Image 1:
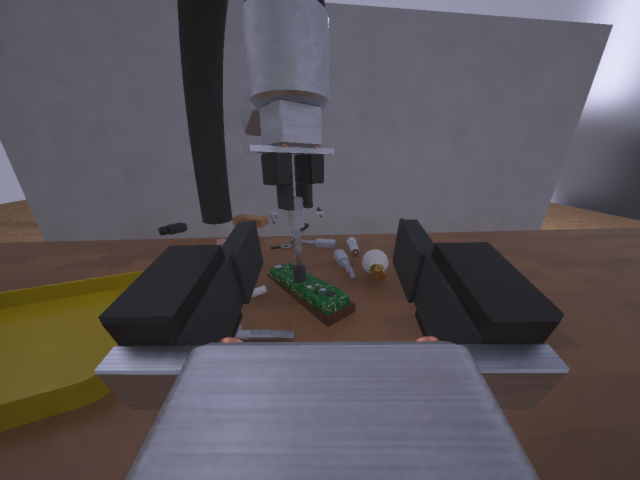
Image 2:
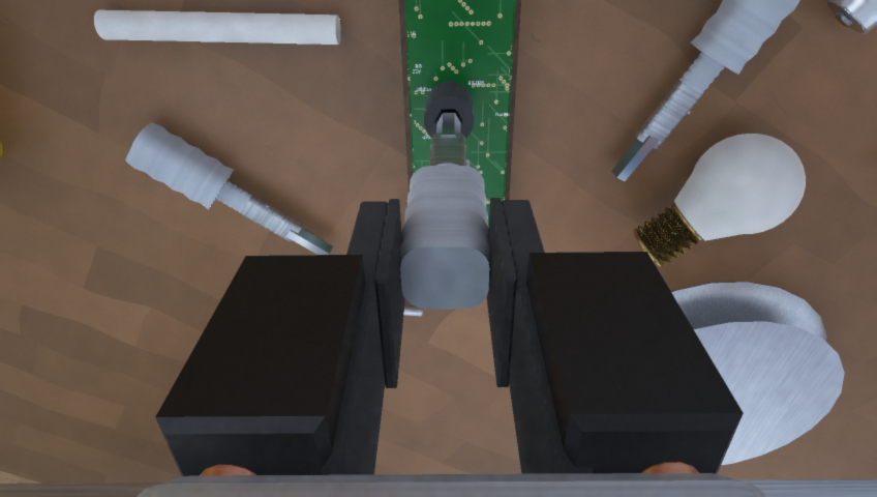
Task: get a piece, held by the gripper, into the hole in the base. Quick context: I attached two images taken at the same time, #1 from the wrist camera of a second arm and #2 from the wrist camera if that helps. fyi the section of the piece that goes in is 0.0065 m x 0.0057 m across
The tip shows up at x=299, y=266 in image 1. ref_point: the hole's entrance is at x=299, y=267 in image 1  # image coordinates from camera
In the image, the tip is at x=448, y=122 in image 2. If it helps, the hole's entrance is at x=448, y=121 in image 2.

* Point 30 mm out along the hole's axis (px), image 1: x=297, y=240
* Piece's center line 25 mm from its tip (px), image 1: x=297, y=244
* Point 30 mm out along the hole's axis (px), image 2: x=447, y=164
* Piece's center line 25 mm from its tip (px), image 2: x=448, y=157
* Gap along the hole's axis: 1 mm
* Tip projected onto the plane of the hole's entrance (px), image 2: x=448, y=121
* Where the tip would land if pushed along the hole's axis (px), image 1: x=299, y=267
